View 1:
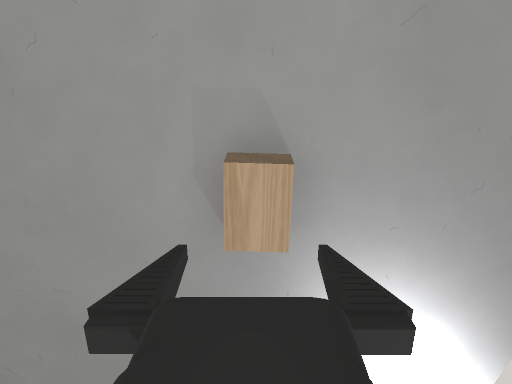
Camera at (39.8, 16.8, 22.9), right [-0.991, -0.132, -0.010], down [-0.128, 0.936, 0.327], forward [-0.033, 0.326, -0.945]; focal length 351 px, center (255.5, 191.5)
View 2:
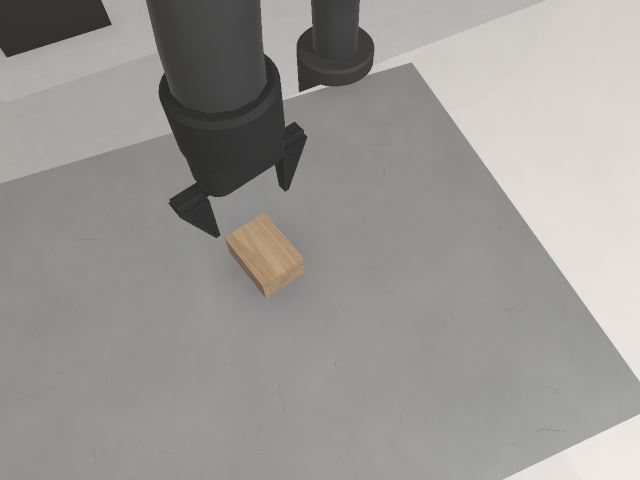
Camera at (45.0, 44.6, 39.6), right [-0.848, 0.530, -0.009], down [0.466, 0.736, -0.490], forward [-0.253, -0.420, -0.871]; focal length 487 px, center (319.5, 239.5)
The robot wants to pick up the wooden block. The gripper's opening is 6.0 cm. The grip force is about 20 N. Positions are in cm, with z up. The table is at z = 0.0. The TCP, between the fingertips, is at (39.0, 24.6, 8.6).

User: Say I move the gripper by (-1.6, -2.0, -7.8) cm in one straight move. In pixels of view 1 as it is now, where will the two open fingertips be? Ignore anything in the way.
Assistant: (236, 168) and (328, 168)

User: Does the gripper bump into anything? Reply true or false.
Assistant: true

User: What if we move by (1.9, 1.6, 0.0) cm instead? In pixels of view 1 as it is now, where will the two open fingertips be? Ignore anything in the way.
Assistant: (144, 275) and (271, 276)

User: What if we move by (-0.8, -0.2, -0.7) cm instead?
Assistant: (206, 243) and (332, 243)

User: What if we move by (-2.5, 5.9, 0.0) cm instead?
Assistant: (228, 358) and (344, 358)

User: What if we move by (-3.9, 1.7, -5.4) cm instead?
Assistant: (264, 241) and (360, 241)

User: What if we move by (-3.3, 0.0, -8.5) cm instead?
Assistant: (258, 197) and (345, 197)

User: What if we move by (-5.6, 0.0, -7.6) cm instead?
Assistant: (293, 206) and (383, 206)

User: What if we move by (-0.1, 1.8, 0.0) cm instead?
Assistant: (186, 286) and (312, 286)

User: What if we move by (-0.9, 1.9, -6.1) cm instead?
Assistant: (217, 233) and (310, 233)
